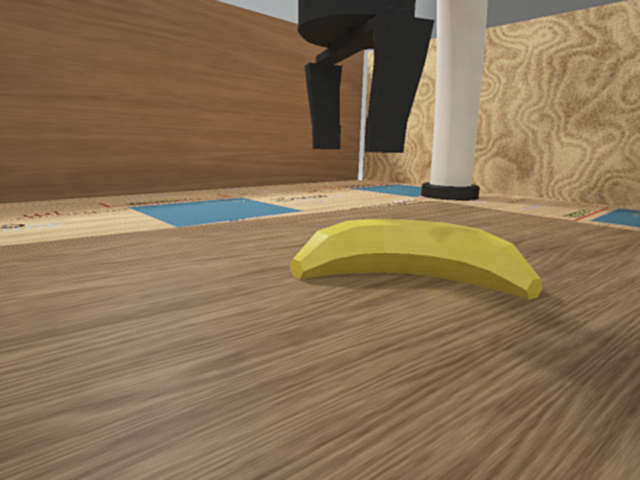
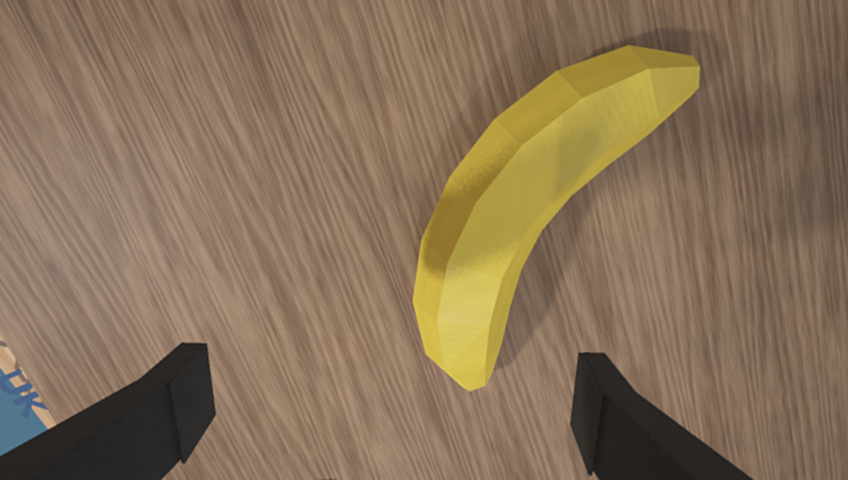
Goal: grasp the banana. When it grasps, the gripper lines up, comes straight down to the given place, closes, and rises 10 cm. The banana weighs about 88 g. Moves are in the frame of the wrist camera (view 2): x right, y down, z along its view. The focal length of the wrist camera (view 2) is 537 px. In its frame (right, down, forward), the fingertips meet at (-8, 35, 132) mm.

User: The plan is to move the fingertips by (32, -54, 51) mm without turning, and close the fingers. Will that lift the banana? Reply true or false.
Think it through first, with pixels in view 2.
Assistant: Open fingertips: (365, 183) and (627, 188)
Their height above the table: 8 mm
Way in: clear.
The fingers overlap it by 23 mm from their tips.
Width at the pads: 51 mm
Once gripped, the pads press on it about 5° from head-on.
Weight: about 88 g
Center of mass: (515, 214), 8 mm horizontally from the middle of where it's gripped
The pads can hold that.
Answer: true
